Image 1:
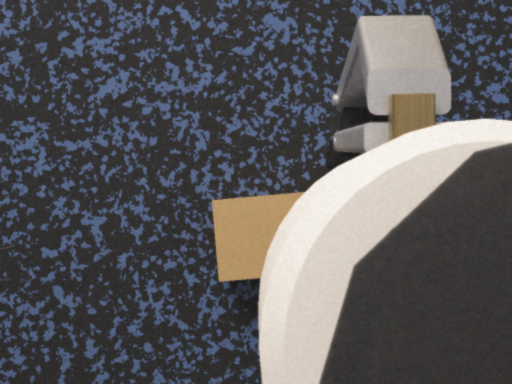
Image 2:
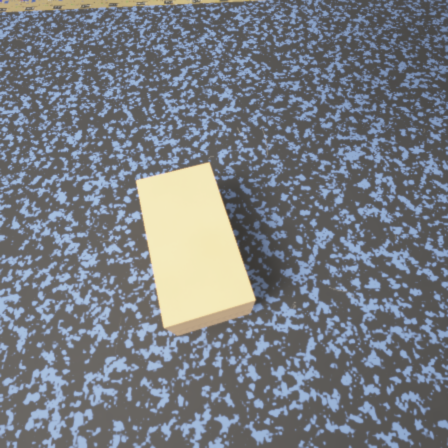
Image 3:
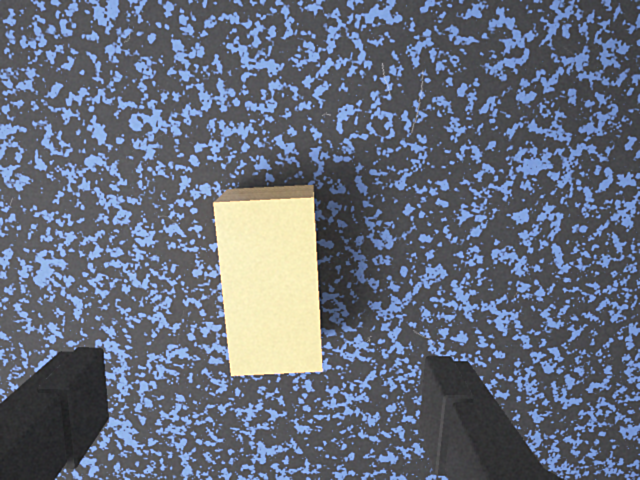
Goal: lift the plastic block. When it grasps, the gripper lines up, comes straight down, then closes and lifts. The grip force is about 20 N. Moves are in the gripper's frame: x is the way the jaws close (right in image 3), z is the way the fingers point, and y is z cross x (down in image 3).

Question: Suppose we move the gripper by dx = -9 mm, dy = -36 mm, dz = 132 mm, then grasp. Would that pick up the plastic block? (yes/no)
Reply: no

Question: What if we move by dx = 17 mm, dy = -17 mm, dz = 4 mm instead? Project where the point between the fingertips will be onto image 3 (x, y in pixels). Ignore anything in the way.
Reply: [333, 320]

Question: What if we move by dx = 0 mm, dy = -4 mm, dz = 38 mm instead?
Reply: [276, 314]
